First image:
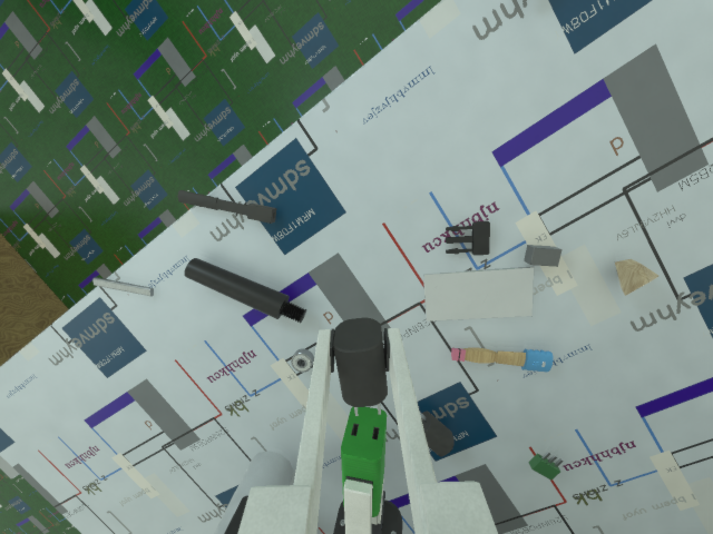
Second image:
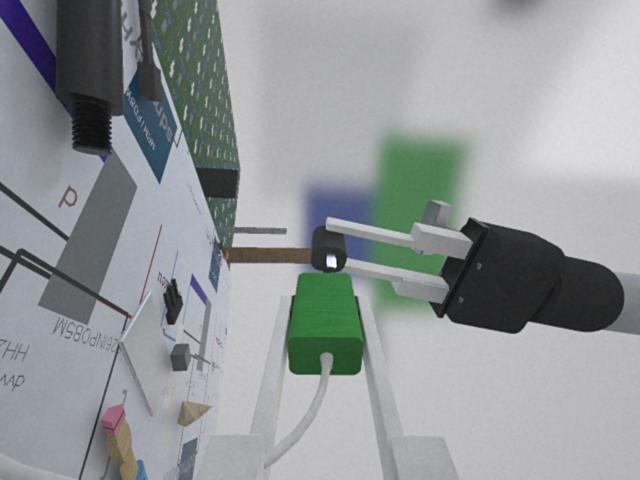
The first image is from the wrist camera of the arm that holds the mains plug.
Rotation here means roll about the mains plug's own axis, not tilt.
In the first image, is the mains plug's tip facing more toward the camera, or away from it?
away
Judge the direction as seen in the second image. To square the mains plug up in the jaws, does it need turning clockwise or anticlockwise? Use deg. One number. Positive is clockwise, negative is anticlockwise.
2
